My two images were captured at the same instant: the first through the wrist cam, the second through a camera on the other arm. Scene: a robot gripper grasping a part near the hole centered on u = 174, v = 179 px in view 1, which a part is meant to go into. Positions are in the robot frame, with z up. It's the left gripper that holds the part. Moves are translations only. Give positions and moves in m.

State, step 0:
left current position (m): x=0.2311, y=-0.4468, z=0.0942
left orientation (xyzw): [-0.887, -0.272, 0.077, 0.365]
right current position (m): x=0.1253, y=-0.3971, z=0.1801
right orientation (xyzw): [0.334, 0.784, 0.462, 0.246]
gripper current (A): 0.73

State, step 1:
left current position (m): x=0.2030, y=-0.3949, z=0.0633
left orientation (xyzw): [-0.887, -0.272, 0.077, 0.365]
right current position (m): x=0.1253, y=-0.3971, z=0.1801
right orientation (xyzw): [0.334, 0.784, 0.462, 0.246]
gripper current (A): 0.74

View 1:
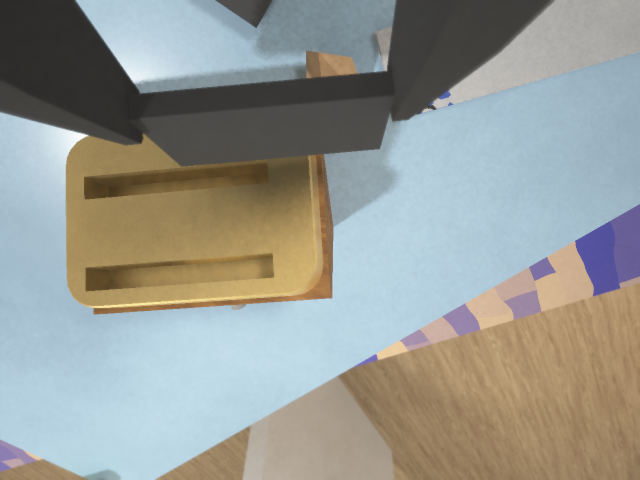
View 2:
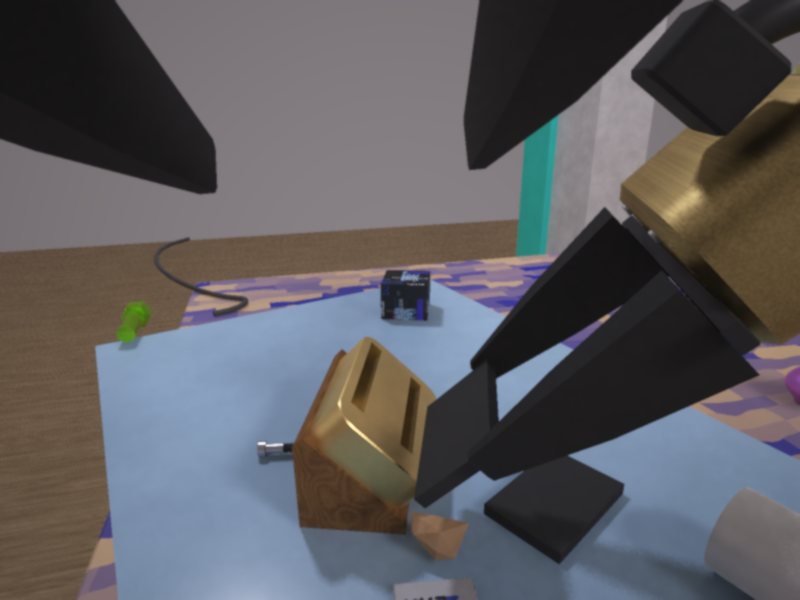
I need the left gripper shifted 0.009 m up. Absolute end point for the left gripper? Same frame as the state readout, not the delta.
x=0.2030, y=-0.3949, z=0.0723

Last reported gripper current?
0.74 A
